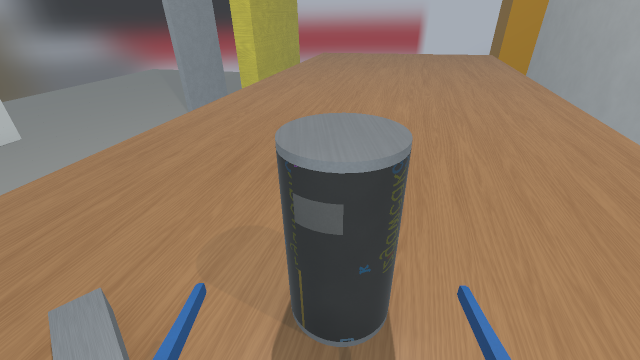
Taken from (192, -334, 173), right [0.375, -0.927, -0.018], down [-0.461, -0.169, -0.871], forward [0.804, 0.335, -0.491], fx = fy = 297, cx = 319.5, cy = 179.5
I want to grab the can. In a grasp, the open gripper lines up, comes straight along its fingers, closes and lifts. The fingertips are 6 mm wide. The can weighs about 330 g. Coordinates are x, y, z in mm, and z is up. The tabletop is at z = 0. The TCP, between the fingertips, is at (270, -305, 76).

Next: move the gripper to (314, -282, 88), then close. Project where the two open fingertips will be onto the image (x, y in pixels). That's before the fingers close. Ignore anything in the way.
(223, 197) and (416, 197)

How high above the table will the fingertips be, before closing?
88 mm

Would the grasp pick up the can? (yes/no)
yes

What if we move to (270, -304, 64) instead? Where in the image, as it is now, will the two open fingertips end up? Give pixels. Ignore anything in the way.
(209, 306) and (448, 309)

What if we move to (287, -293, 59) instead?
(218, 277) and (424, 278)

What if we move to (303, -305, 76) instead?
(251, 236) and (458, 237)

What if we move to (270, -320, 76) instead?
(235, 298) and (500, 301)
